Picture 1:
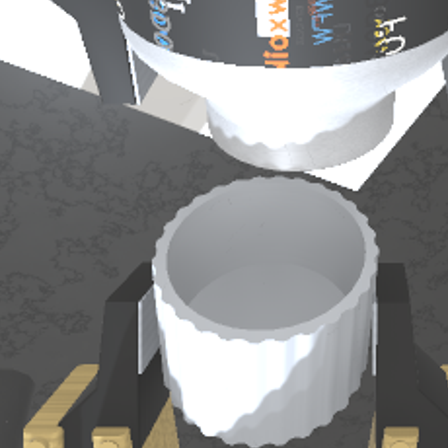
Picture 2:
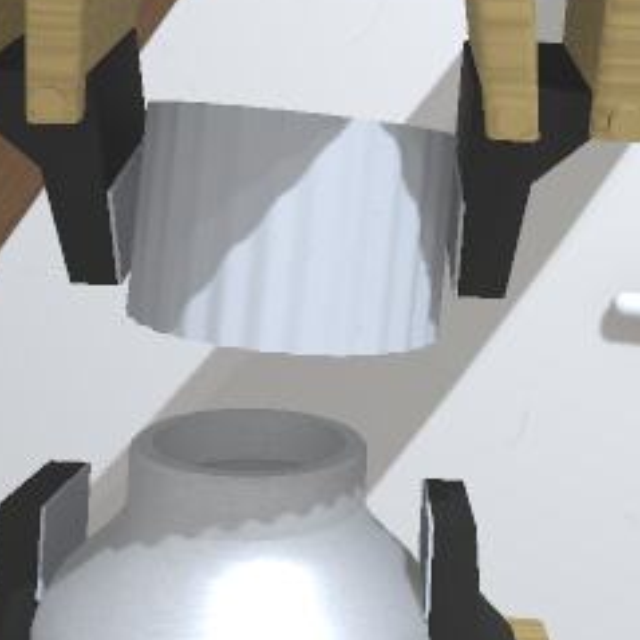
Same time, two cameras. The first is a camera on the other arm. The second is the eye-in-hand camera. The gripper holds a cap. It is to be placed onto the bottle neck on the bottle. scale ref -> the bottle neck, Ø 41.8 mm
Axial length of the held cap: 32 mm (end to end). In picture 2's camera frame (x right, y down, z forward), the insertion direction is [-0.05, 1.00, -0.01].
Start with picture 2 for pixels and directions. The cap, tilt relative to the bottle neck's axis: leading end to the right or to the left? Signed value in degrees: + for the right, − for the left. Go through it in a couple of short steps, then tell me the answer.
Leading end at [284, 319]
30 mm back along its center line: [304, 132]
If it were straight, that would be at [294, 132]
The difference has a component of 9.3 px to the right
At about 6.27 px/mm, that's 9.3 / 6.27 = 1.5 mm
Its back end leans asin(1.5 / 30) = 3° that way, so its leading end points to the left
Answer: -3
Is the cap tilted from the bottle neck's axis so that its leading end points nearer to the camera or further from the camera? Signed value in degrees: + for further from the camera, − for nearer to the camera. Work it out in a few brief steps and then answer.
If it were straight, the cap would be seen about 81° from end-on
It's seen about 80° from end-on
Its back end leans 81 - 80 = 1° nearer to the camera, so its leading end points further from the camera
Answer: 1
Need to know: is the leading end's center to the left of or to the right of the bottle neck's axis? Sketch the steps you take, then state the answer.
Leading end at [284, 319], bottle neck at [250, 438]
Gap along the axis ≈ 24.1 mm
Pushed straight on, it lands at [277, 470]
Its miss has a component of 27.8 px to the right
Scale that way ≈ 5.95 px/mm
Offset = 27.8 / 5.95 = 4.7 mm
Answer: right
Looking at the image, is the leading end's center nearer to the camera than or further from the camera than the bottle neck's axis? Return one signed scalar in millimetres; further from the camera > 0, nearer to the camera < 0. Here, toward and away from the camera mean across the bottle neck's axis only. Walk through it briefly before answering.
Picture 2: leading end at [284, 319], bottle neck at [250, 438]
Picture 1: leading end at [268, 246], bottle neck at [302, 115]
Let g be the gap along the axis, d the offset away from picture 2's camera, and s the offset to the right in picture 2
s ≈ 4.7 mm
In picture 2 it looks 18.1 mm out along the axis: 0.96 g + 0.29 d = 18.1
In picture 1 it looks 28.6 mm out along the axis: 0.83 g - 0.54 d - 0.12 s = 28.6
Solving: g = 24.0 mm, d = -17.1 mm
Answer: -17.1
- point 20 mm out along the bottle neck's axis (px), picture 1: [304, 184]
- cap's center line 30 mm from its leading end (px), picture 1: [267, 339]
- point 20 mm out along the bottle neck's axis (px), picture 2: [256, 326]
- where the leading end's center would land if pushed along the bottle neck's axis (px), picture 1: [262, 159]
